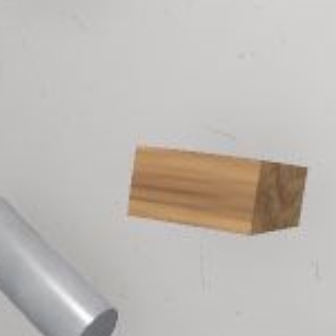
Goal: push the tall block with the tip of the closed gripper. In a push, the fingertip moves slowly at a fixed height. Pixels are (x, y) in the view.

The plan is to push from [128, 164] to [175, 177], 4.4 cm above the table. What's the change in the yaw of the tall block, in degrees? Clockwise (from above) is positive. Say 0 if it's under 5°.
0
